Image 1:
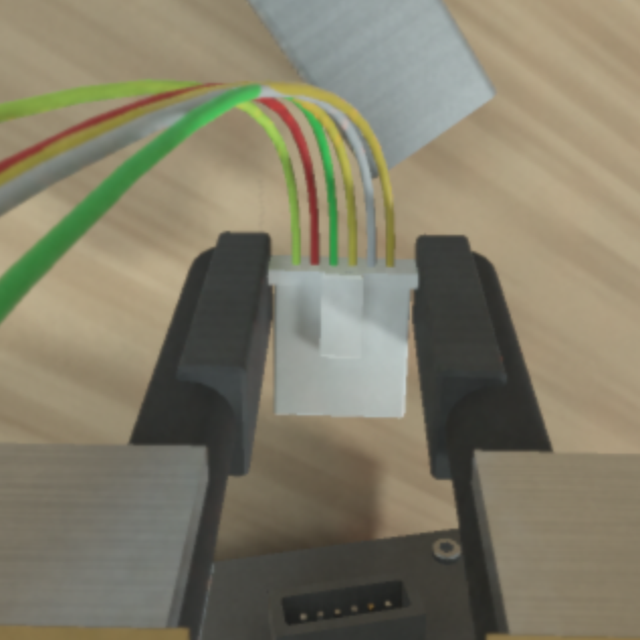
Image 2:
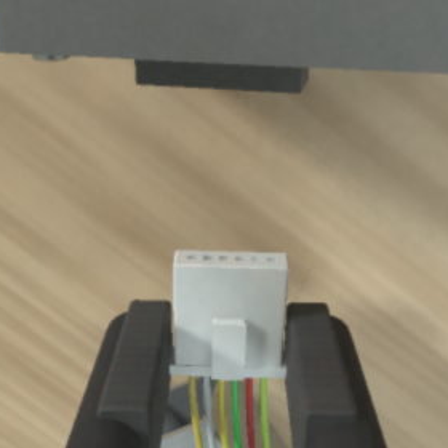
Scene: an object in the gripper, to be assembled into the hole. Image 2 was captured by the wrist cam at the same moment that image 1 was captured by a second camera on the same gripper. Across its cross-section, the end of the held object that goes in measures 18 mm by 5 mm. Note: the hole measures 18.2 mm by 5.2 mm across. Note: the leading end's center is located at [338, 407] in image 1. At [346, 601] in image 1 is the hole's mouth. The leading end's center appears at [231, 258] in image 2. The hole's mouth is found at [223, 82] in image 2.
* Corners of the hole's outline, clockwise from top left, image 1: [280, 597], [402, 579], [412, 606], [285, 626]
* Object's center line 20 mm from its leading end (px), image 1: [342, 273]
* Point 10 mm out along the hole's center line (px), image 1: [346, 545]
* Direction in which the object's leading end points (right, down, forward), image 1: [-0.03, 0.96, 0.28]
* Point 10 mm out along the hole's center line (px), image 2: [223, 155]
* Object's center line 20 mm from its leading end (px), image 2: [228, 360]
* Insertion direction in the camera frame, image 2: [0.00, -0.90, -0.43]
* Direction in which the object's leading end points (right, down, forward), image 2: [0.02, -0.88, -0.48]
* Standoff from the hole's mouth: 28.6 mm
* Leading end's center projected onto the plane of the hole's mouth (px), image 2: [233, 74]
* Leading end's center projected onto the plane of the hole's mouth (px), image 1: [337, 571]
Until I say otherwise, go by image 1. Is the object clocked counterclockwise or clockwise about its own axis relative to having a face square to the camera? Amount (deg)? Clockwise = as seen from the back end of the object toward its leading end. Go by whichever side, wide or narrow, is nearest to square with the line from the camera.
0°
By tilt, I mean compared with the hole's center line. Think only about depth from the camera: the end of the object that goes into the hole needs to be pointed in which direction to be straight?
Away from the camera
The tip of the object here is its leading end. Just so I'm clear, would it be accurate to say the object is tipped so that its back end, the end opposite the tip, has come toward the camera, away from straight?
No
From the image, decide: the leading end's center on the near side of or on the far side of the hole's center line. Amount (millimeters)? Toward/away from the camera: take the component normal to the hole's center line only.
Far side, 5.8 mm
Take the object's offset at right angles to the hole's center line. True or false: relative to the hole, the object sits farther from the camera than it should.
True
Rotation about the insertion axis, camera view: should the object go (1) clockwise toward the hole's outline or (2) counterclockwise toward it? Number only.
2
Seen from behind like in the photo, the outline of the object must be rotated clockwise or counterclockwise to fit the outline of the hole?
counterclockwise
